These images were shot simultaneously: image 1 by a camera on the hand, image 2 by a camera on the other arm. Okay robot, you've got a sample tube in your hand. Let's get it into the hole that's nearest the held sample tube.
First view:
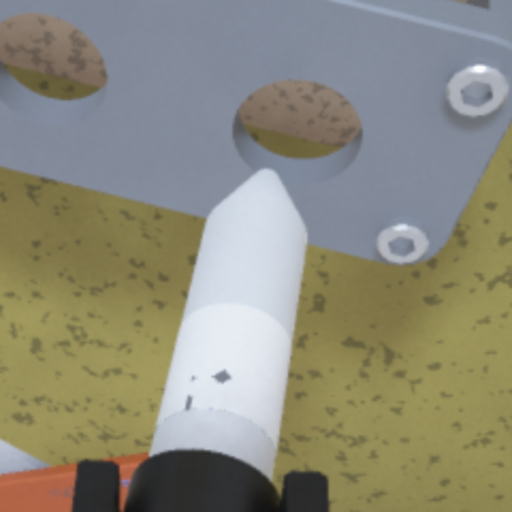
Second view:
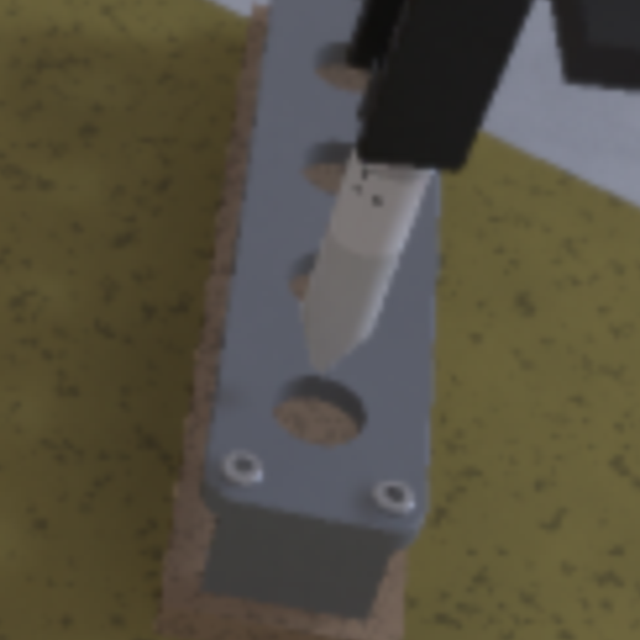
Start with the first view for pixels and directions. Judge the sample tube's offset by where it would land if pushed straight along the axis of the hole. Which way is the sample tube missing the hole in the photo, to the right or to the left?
It's missing it to the left.
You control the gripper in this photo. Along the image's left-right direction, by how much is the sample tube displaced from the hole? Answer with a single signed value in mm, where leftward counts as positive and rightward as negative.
+2 mm
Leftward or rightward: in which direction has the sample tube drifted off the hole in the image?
Leftward
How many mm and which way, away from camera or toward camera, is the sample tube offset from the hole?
1 mm away from the camera.
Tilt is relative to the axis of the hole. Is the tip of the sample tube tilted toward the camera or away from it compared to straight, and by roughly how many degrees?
Away from the camera, 2.6°
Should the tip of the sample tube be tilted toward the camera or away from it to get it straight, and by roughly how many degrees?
Toward the camera, 2.6°
